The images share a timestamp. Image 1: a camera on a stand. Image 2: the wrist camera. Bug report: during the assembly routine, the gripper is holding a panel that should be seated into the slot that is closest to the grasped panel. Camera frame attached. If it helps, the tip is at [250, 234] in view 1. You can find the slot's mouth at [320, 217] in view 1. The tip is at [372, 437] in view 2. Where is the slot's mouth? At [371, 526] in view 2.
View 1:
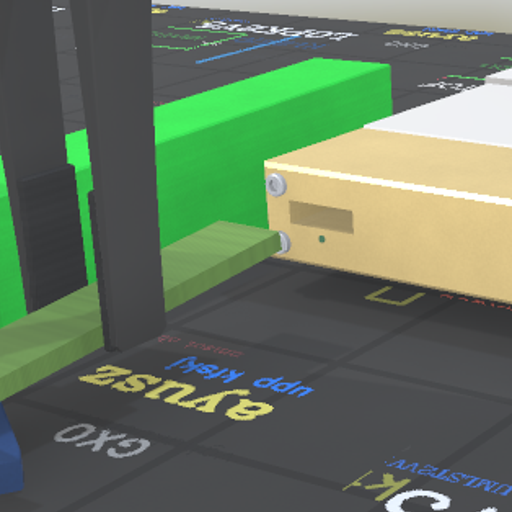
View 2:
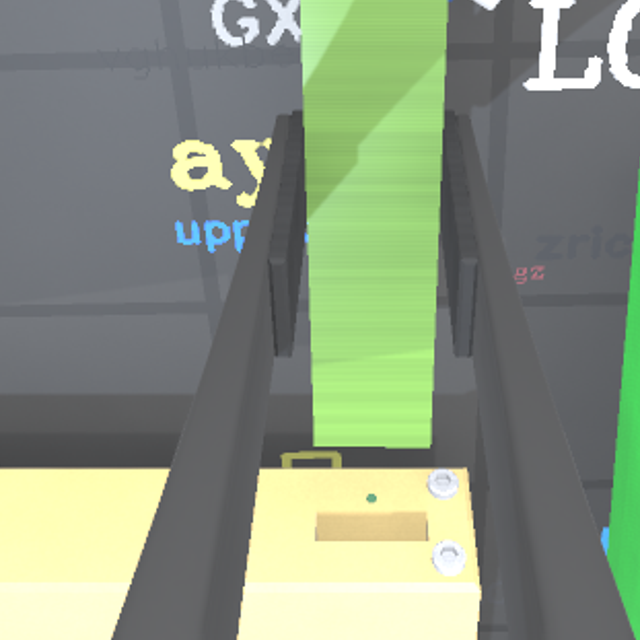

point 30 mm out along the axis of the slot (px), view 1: [245, 246]
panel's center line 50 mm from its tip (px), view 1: [107, 308]
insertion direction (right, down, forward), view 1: [0.55, -0.29, 0.78]
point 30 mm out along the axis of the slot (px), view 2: [371, 416]
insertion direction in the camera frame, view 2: [0.00, 0.87, 0.49]
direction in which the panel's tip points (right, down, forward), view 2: [0.00, 0.91, 0.42]
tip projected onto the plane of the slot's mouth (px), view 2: [372, 537]
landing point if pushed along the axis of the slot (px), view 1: [319, 207]
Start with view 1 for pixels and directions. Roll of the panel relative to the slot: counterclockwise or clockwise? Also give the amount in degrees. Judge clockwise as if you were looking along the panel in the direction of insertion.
0.0°
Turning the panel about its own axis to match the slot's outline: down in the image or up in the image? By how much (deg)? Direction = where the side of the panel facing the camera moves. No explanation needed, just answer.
0.0°
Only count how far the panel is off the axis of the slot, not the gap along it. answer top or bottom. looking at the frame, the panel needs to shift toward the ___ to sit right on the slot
bottom
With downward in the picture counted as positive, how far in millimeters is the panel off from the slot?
-2.4 mm
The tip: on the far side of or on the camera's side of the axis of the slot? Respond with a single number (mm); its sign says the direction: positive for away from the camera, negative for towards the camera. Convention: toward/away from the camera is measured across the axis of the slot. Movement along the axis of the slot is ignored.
-0.9
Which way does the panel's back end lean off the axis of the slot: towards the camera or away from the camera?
away
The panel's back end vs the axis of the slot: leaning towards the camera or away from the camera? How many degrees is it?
away, 2.2°
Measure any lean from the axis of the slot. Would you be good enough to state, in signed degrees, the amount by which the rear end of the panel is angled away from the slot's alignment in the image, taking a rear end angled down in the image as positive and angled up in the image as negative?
+4.4°
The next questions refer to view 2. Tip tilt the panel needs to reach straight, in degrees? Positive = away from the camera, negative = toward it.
+4.9°
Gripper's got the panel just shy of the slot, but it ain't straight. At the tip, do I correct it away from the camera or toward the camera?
Away
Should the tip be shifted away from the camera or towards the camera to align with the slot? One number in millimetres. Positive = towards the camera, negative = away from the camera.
-2.6
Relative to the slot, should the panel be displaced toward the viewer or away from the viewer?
Away from the viewer
